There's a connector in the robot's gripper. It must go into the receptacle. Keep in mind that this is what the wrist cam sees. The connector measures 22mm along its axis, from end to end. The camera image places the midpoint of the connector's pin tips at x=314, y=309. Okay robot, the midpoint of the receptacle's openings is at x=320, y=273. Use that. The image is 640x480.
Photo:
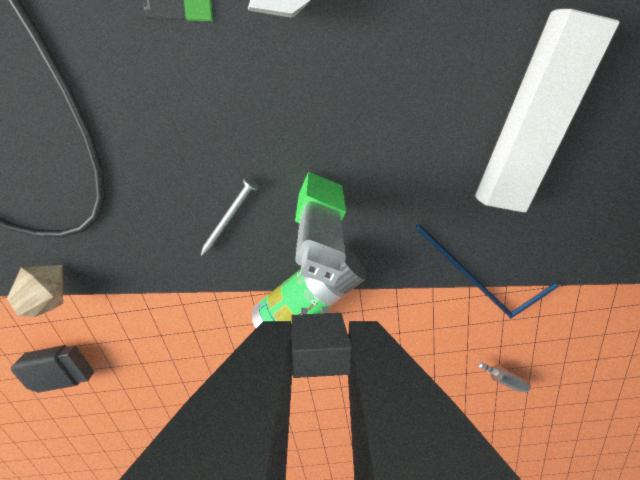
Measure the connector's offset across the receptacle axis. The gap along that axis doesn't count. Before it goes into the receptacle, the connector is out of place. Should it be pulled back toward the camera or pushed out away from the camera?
Pushed out
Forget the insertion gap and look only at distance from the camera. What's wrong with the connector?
Too close to the camera.
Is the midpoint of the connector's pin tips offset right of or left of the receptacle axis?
Left
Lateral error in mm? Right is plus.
-2 mm
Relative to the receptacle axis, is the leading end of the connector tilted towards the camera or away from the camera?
Away
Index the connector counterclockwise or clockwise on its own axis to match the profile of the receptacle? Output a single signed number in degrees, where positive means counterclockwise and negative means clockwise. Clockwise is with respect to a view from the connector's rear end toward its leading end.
-23
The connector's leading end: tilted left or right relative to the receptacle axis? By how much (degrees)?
5 deg left
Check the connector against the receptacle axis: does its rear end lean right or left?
Right
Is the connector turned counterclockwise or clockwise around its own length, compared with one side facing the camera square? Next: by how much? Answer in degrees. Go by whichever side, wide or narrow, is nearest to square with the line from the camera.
7 deg clockwise
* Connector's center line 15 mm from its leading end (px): x=319, y=343
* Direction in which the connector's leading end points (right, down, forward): [-0.08, -0.28, 0.96]
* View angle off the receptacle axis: 33 deg
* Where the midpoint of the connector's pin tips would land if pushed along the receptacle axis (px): x=315, y=266
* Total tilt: 12 deg
